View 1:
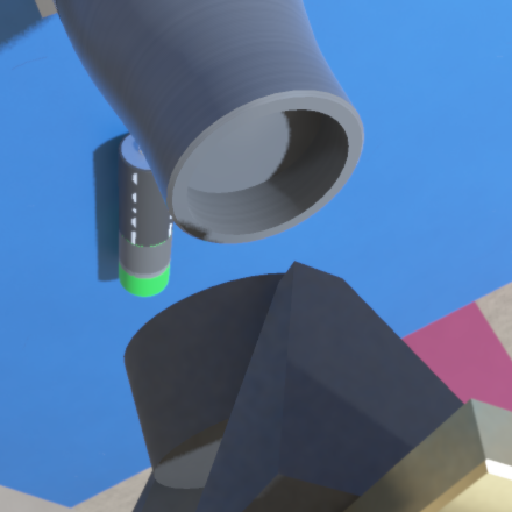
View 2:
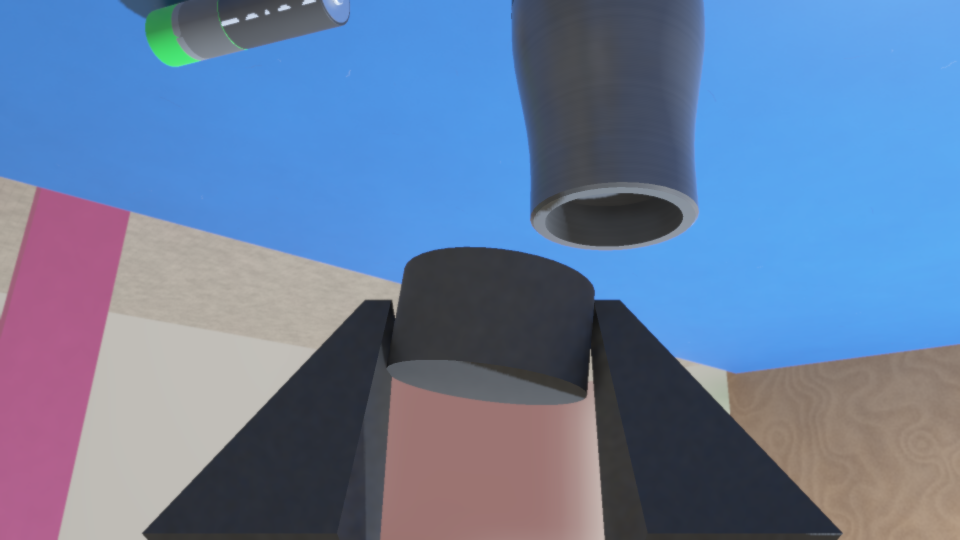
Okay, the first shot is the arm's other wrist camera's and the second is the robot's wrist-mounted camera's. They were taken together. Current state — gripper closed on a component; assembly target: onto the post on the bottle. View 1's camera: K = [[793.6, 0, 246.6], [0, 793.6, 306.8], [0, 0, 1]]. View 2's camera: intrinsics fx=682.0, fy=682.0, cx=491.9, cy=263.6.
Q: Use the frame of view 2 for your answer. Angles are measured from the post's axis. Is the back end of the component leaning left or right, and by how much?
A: Left, 5°
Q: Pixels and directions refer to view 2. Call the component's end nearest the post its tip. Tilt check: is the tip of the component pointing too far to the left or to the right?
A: right
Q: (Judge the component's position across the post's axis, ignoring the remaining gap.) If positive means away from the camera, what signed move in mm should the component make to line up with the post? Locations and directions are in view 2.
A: +3.2 mm
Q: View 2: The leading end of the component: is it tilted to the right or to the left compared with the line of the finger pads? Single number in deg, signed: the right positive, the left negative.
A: 7
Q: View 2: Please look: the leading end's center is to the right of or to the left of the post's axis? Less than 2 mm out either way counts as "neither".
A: Left
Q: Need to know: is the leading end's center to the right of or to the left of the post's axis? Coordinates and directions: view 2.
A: Left
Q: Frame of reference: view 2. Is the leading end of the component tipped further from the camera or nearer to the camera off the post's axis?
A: Further
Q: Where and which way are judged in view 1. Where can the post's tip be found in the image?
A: (269, 177)
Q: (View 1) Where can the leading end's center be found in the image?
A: (231, 332)
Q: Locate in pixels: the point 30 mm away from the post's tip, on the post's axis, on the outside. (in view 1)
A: (349, 331)
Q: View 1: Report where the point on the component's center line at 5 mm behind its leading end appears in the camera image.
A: (240, 359)
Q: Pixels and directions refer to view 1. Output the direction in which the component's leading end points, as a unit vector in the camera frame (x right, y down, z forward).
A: [-0.30, -0.85, 0.43]
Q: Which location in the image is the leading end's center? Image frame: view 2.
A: (499, 283)
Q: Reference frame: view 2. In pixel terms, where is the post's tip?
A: (612, 222)
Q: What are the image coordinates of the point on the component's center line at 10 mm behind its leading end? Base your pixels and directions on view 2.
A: (492, 333)
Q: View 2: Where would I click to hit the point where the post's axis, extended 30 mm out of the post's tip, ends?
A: (618, 370)
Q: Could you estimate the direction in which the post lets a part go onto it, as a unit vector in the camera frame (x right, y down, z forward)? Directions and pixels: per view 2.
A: [0.03, -0.94, 0.33]
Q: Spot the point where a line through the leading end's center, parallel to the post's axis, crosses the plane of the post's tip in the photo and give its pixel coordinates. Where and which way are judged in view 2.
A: (500, 217)
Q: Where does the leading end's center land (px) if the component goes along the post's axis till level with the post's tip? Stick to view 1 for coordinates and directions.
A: (204, 268)
